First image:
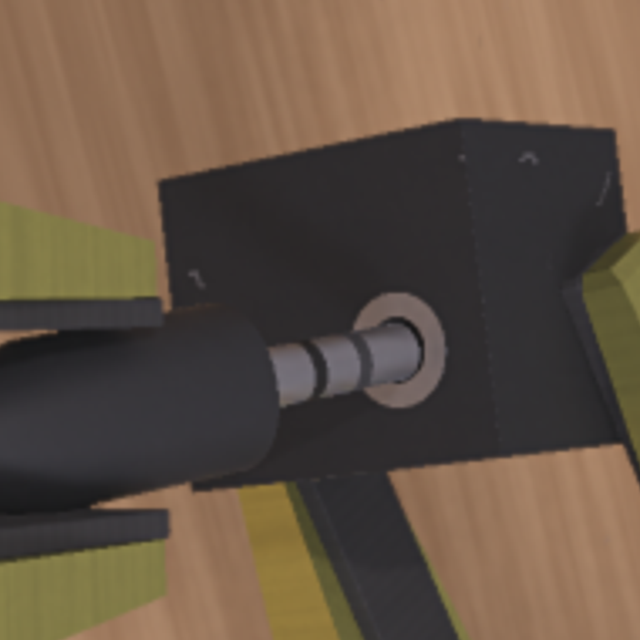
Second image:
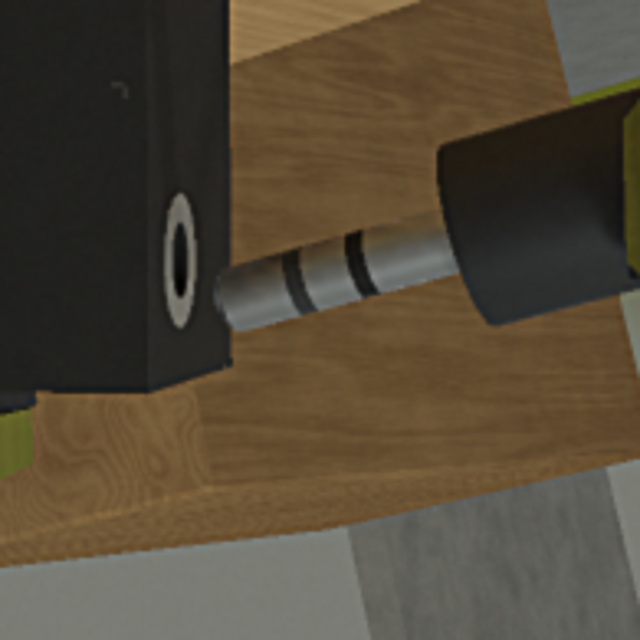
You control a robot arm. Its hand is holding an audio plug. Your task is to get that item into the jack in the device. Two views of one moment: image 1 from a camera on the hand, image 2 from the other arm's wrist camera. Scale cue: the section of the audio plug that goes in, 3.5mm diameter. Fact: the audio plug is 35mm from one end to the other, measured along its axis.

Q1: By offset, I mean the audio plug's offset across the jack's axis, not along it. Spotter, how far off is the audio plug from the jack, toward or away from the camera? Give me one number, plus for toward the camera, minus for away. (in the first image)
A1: +2.2 mm

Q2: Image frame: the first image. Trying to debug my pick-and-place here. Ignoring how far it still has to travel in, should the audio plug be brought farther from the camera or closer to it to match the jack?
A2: Farther

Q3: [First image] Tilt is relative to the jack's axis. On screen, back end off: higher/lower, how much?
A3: Lower, 7°

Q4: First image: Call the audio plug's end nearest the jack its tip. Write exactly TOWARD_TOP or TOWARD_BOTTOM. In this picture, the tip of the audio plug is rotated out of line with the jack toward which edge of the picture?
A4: TOWARD_TOP

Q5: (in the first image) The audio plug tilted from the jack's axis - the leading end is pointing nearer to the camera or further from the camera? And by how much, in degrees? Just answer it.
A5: 15° nearer

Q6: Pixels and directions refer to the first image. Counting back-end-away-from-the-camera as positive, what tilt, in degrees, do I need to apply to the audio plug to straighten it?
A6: -15 degrees
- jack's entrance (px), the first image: (397, 350)
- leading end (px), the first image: (405, 349)
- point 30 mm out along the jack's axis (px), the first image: (79, 364)
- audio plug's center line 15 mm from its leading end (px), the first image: (211, 390)
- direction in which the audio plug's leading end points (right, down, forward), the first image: [0.78, -0.13, 0.61]
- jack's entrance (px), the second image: (179, 260)
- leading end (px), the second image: (222, 302)
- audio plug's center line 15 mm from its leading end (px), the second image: (487, 229)
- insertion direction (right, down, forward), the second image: [-0.97, 0.03, 0.25]
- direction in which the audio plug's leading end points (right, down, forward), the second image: [-0.90, 0.29, 0.31]
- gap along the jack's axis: 2.4 mm
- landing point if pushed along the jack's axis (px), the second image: (179, 302)
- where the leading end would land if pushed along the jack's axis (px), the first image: (427, 348)

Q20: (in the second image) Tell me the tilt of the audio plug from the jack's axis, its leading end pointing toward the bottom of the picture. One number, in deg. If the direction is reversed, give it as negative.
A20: 15
